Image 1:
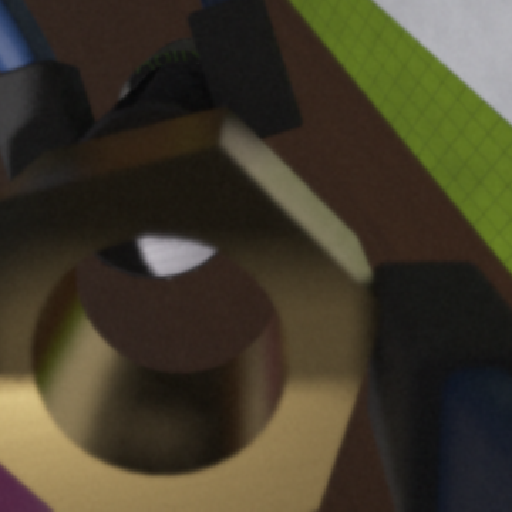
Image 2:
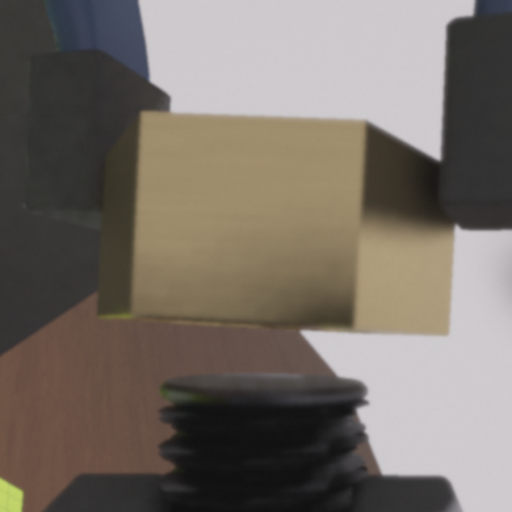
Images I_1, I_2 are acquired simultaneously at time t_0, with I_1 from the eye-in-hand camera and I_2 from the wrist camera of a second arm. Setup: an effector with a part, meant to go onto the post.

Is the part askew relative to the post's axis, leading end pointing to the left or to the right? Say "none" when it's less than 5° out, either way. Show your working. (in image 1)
Leading end at [178, 278]
20 mm back along its center line: [160, 358]
If it were straight, that would be at [165, 351]
The difference has a component of 3.6 px to the left
At about 10.35 px/mm, that's 3.6 / 10.35 = 0.3 mm
Its rear end leans asin(0.3 / 20) = 1° that way, so its leading end points to the right
So: none
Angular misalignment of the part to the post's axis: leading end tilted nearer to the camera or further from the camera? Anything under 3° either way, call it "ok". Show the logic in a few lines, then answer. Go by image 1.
If it were straight, the part would be seen about 21° from end-on
It's seen about 23° from end-on
Its rear end leans 23 - 21 = 2° further from the camera, so its leading end points nearer to the camera
So: ok
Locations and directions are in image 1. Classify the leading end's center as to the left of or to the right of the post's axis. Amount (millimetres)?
5.5 mm right
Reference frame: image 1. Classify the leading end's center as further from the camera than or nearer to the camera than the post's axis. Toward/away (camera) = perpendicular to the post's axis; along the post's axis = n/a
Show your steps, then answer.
Image 1: leading end at [178, 278], post at [154, 194]
Image 2: leading end at [270, 327], post at [265, 380]
Let g be the gap along the axis, d the offset away from image 1's camera, and s the offset to the right in image 1
s ≈ 5.5 mm
In image 1 it looks 8.6 mm out along the axis: 0.26 g + 0.96 d - 0.1 s = 8.6
In image 2 it looks 6.6 mm out along the axis: 1.0 g + 0.07 d + 0.05 s = 6.6
Solving: g = 5.8 mm, d = 8.0 mm
So: Further
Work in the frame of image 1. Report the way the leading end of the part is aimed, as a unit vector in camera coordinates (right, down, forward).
[0.02, -0.19, 0.98]
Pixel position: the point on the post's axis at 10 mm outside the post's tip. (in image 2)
[266, 290]
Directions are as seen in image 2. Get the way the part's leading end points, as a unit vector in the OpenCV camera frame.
[-0.05, 1.00, 0.01]
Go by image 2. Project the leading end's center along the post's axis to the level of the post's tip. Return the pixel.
[270, 374]
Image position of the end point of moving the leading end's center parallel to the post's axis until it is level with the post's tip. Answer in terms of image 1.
[180, 262]
